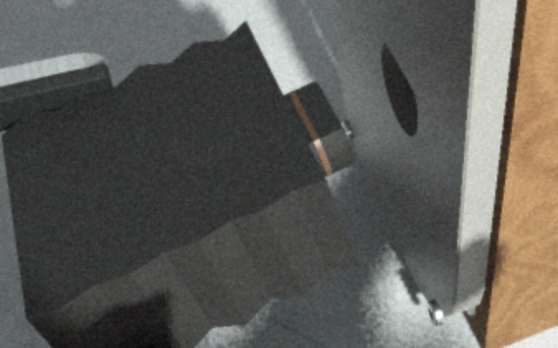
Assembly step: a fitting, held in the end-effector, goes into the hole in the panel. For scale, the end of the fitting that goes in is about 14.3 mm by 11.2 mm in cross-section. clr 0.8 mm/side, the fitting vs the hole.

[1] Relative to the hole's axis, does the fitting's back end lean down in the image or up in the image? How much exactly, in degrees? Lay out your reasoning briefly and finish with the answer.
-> Tip at [335, 120]
30 mm back along its center line: [148, 208]
If it were straight, that would be at [135, 177]
The difference has a component of 33.6 px down in the image
At about 6.94 px/mm, that's 33.6 / 6.94 = 4.8 mm
Its back end leans asin(4.8 / 30) = 9° that way, so its tip points up in the image
Answer: Down, 9 deg
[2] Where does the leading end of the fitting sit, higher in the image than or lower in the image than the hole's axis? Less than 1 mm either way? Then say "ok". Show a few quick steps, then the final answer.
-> Tip at [335, 120], hole at [399, 88]
Gap along the axis ≈ 11.6 mm
Pushed straight in, it lands at [405, 101]
Its miss has a component of 13.9 px down in the image
Scale that way ≈ 6.28 px/mm
Offset = 13.9 / 6.28 = 2.2 mm
Answer: Lower
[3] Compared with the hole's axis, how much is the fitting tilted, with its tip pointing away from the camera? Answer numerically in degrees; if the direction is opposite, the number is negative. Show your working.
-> If it were straight, the fitting would be seen about 79° from end-on
It's seen about 85° from end-on
Its back end leans 85 - 79 = 6° away from the camera, so its tip points towards the camera
Answer: -6
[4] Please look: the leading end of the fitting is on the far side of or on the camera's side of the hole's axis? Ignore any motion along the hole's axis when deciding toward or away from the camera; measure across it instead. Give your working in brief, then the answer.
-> Tip at [335, 120], hole at [399, 88]
Gap along the axis ≈ 11.6 mm
Pushed straight in, it lands at [405, 101]
Its miss has a component of 3.3 px towards the camera
Scale that way ≈ 1.68 px/mm
Offset = 3.3 / 1.68 = 2.0 mm
Answer: Camera's side
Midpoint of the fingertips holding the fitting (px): [142, 214]
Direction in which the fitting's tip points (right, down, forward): [0.89, -0.40, 0.24]
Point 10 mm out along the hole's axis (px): [339, 104]
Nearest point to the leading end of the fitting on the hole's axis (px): [329, 107]
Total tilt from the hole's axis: 11 deg
